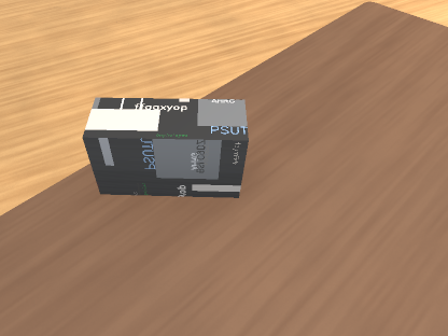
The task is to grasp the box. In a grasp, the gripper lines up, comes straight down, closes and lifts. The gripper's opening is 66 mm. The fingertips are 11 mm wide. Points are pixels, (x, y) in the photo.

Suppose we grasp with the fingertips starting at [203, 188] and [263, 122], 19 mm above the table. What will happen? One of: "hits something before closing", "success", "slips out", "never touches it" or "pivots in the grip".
slips out
